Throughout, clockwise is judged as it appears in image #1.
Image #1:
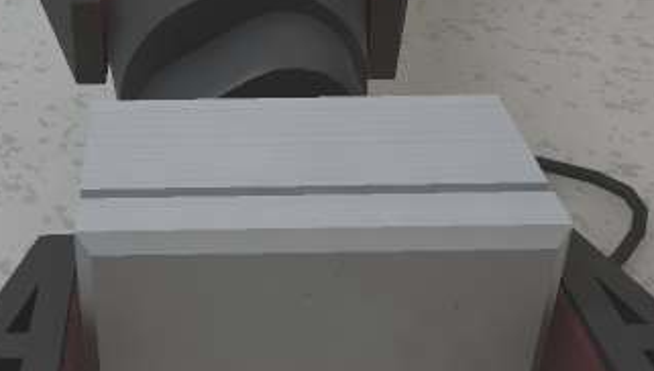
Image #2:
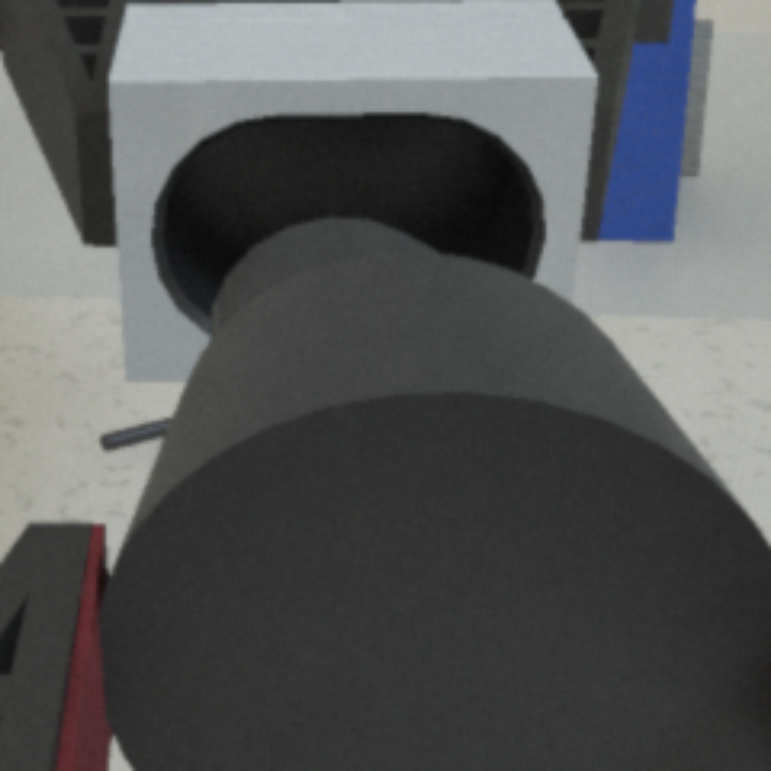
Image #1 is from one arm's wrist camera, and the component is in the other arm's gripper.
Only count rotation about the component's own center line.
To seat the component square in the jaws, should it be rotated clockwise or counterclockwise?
Clockwise

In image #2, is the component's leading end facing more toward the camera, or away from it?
Away
